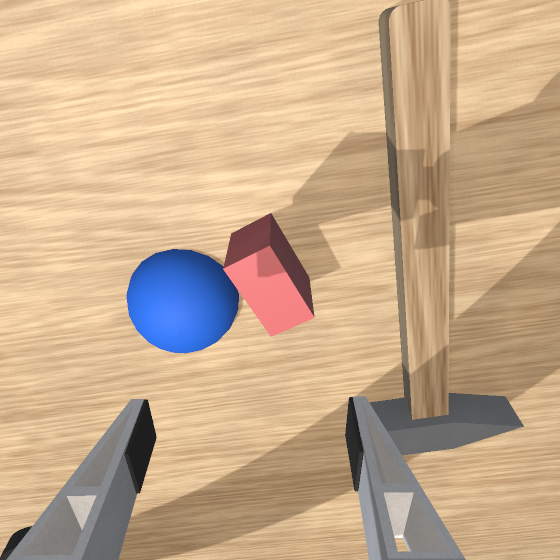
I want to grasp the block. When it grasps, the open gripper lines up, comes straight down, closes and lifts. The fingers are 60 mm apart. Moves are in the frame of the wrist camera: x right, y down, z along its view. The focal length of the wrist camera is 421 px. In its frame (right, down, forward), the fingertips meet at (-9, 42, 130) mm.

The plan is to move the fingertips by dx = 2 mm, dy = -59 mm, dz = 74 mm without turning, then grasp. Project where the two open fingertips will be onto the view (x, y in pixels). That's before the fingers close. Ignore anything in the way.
(202, 245) and (326, 244)

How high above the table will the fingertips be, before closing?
24 mm

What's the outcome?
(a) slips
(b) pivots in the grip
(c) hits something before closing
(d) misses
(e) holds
e
